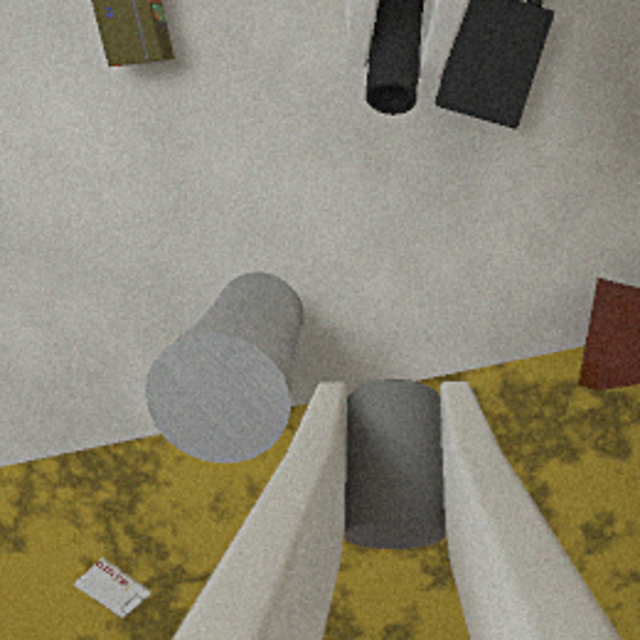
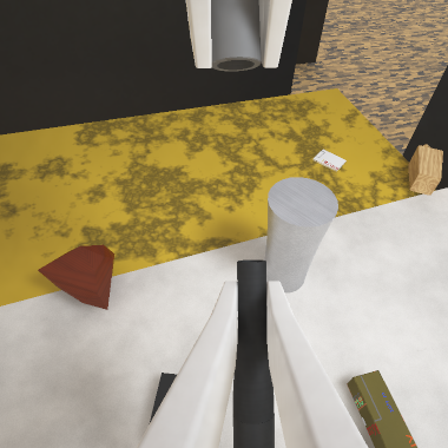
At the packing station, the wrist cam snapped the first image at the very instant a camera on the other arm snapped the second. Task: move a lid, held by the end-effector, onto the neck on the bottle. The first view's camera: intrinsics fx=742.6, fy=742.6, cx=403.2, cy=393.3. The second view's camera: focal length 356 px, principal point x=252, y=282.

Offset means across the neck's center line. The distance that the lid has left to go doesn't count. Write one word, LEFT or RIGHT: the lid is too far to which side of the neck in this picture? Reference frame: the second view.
LEFT

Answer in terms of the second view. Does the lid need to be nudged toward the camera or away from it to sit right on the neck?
Away from it

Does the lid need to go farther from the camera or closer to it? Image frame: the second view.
Farther from the camera, by 1.8 mm.

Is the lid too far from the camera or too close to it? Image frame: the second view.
Too close to the camera, by 1.8 mm.

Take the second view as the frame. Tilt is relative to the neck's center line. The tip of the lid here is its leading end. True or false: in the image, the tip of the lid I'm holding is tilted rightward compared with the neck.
True

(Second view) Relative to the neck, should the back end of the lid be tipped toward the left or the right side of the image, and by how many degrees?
Toward the right side, 2 degrees

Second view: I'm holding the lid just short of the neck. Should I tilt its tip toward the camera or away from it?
Toward the camera.

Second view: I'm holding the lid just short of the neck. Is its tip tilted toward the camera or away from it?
Away from the camera.
